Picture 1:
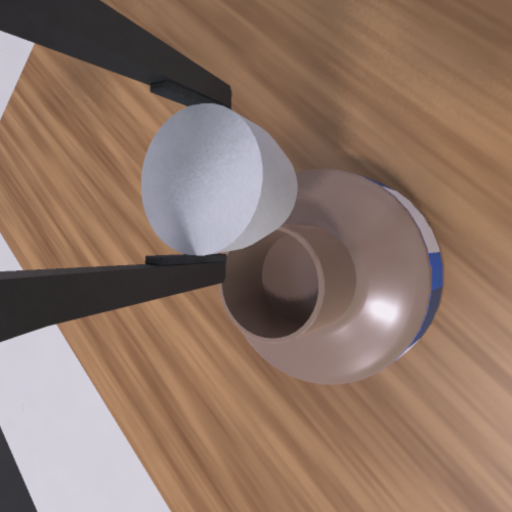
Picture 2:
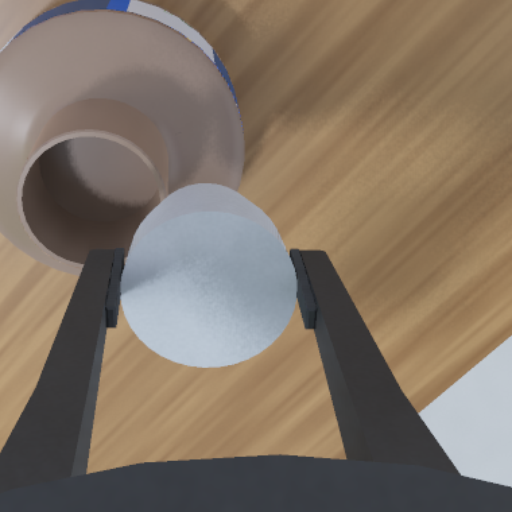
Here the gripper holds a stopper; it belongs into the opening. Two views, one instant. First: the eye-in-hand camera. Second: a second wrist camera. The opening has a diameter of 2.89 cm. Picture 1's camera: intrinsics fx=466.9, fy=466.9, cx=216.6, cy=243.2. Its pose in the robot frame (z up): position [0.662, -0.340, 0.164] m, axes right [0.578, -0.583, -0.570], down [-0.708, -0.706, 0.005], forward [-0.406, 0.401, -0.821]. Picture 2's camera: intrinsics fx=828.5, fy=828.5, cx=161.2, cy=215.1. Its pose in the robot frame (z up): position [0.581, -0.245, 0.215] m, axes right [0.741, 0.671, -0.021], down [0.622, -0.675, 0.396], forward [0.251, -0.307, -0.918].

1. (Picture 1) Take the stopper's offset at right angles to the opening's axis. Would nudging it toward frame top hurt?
Yes
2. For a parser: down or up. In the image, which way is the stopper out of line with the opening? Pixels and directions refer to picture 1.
up
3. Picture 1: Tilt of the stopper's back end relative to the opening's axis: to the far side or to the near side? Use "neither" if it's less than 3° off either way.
neither
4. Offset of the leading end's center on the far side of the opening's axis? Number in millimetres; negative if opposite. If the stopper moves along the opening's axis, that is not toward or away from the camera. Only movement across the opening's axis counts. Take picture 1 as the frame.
-2.9
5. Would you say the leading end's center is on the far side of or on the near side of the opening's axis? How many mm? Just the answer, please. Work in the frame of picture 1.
Near side, 2.9 mm
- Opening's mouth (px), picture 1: [266, 283]
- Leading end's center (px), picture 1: [254, 190]
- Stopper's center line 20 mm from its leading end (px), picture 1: [205, 181]
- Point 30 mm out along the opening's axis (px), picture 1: [198, 294]
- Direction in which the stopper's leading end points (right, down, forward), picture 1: [0.57, 0.00, 0.82]
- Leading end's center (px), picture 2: [204, 235]
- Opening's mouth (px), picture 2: [91, 202]
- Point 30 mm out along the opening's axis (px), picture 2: [74, 268]
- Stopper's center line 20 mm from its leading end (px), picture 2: [207, 284]
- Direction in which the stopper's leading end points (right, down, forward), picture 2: [0.02, -0.40, 0.92]
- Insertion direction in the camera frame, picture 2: [0.02, -0.40, 0.92]
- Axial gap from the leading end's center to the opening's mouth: 11.5 mm
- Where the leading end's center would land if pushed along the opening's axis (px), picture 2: [203, 212]
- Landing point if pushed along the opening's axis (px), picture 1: [277, 194]
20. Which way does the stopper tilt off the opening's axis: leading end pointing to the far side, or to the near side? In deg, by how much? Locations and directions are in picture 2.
0°
